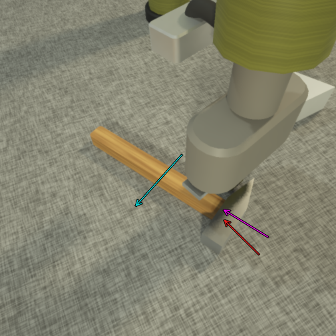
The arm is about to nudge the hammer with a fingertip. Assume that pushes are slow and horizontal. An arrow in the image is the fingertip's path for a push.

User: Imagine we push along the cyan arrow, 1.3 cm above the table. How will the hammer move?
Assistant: It slides, and turns counterclockwise by about 45° (seen from above).
